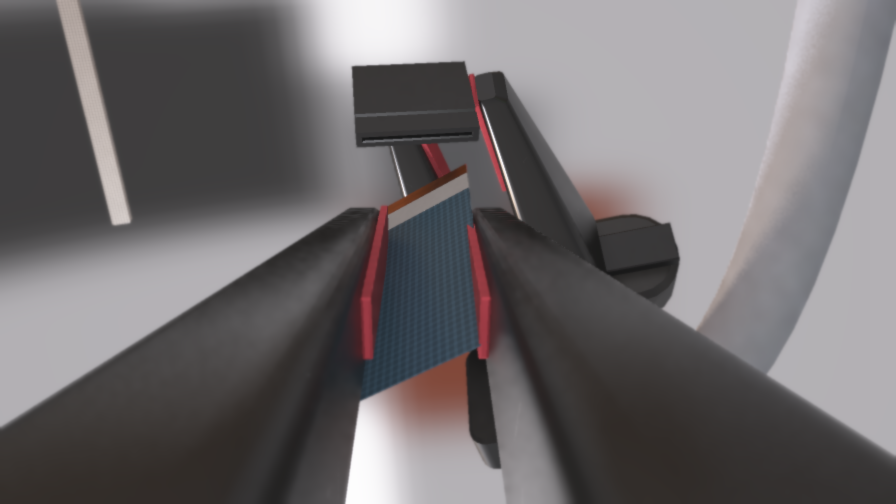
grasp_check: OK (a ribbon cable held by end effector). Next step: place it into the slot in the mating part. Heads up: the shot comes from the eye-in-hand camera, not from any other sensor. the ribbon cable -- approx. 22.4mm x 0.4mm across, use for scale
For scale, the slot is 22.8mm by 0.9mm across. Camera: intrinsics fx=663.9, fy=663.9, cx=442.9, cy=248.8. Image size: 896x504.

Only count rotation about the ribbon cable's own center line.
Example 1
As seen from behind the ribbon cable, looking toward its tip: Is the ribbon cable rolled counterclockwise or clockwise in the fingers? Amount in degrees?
counterclockwise, 31°

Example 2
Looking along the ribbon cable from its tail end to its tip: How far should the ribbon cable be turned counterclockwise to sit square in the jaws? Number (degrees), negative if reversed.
-31
